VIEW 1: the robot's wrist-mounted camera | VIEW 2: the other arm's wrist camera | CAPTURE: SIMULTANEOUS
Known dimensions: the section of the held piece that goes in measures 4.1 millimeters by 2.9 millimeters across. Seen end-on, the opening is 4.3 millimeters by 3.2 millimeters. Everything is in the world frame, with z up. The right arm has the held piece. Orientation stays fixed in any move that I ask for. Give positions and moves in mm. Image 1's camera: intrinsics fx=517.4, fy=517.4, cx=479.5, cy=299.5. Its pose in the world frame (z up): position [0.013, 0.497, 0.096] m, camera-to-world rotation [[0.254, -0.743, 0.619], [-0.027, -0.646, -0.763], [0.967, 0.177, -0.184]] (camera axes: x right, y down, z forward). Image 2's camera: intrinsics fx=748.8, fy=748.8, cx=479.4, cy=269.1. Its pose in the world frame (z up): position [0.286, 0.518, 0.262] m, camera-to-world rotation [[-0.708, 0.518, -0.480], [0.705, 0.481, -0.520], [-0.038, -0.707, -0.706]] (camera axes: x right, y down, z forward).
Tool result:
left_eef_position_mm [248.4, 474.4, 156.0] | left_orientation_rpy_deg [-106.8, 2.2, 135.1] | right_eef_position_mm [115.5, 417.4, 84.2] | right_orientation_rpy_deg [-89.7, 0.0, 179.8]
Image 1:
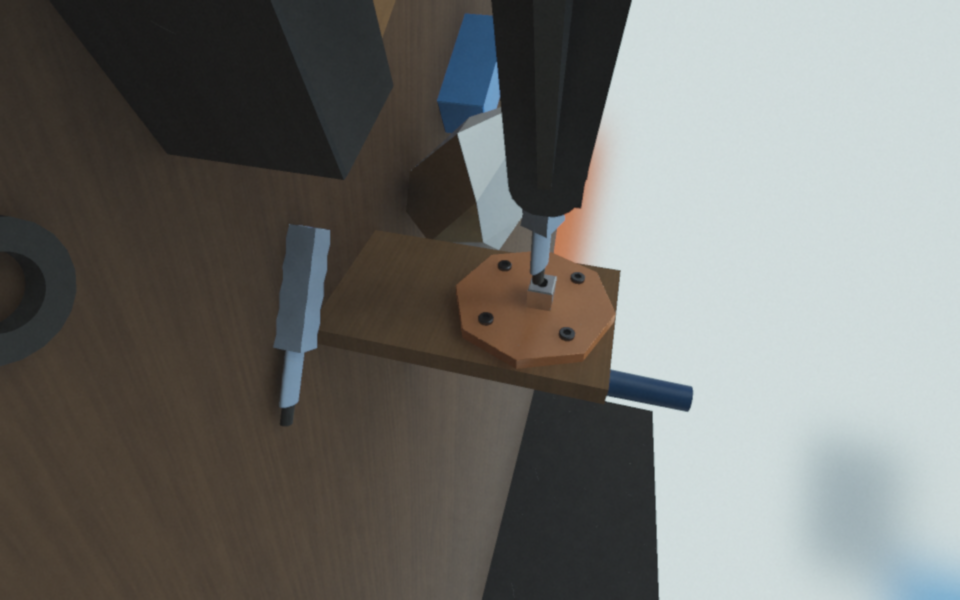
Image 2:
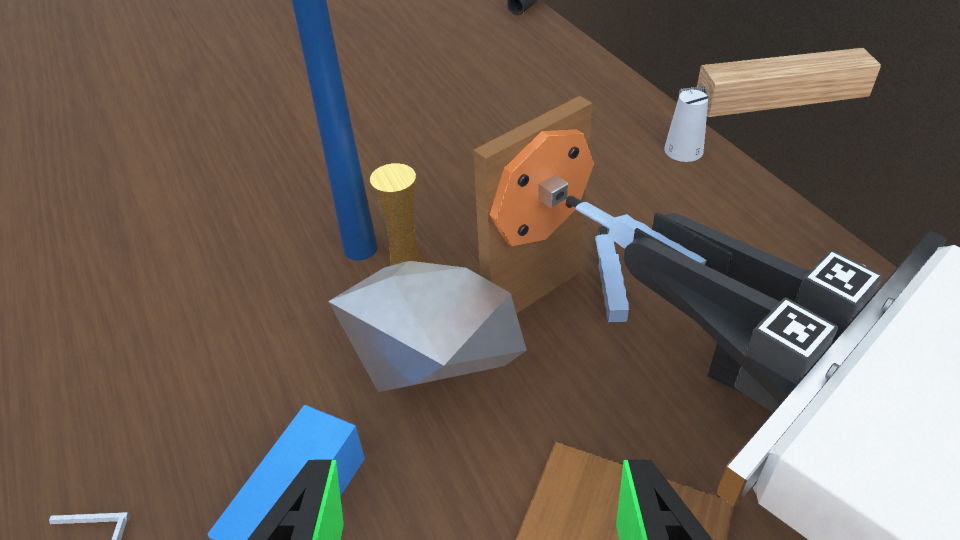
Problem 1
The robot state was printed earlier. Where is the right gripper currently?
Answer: [115.5, 417.4, 84.2]
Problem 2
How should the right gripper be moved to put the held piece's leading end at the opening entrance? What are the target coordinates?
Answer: [117.6, 414.6, 85.4]
